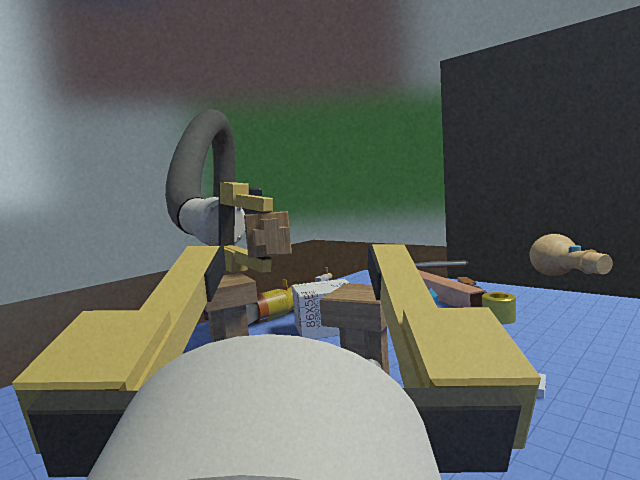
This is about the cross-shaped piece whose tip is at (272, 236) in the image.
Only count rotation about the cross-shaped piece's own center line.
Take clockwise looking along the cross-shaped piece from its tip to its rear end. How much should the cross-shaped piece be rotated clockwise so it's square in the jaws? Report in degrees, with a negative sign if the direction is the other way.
6
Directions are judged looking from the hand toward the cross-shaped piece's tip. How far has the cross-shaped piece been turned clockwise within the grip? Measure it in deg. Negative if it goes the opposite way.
6
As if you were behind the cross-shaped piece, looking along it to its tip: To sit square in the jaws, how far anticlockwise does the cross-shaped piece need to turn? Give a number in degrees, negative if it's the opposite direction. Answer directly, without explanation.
6
